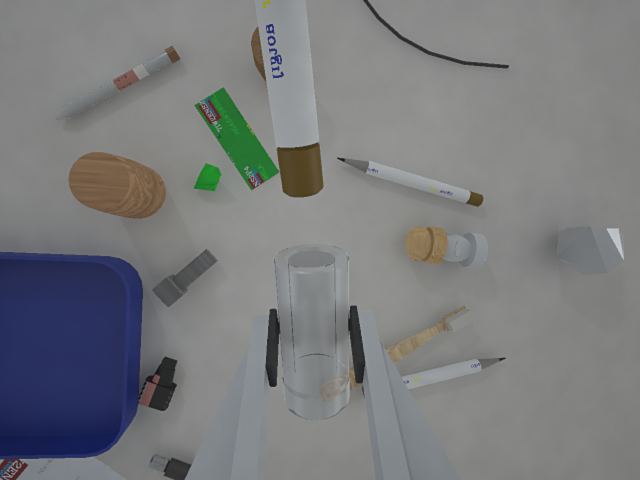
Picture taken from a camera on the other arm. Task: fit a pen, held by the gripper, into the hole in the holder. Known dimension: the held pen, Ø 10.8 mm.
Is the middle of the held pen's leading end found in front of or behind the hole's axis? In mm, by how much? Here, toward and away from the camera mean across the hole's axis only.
1.0 mm behind
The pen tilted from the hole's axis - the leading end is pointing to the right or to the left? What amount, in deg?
4° right
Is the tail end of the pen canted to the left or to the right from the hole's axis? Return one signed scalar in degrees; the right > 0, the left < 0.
-4
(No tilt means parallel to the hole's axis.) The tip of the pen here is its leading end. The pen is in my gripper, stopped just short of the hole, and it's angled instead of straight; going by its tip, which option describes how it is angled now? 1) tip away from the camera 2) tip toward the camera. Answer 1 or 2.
1
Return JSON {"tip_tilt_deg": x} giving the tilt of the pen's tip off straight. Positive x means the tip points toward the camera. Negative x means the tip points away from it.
{"tip_tilt_deg": -5}
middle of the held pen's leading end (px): [303, 191]
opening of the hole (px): [311, 256]
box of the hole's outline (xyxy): [287, 248, 335, 266]
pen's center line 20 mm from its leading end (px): [293, 112]
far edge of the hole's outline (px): [310, 248]
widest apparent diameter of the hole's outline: 47 px
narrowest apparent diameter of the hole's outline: 18 px
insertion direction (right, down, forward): [0.03, 0.94, 0.34]
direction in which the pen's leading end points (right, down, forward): [0.11, 0.90, 0.43]
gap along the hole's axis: 18.0 mm
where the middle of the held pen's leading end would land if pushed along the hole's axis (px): [306, 255]
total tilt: 7°
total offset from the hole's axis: 1.7 mm
